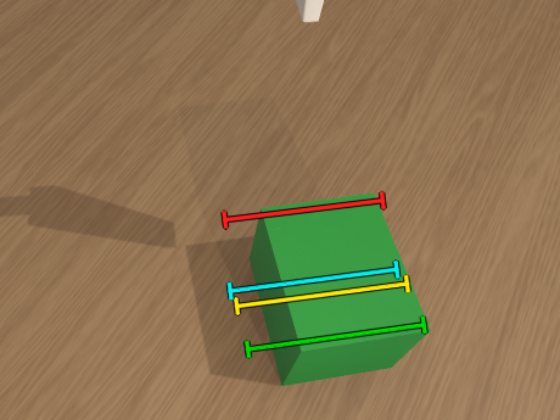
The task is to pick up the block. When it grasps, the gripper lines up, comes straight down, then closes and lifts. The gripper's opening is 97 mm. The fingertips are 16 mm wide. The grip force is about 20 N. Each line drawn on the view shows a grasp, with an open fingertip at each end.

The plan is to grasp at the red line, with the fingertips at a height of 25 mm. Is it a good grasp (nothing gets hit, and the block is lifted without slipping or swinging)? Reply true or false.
false
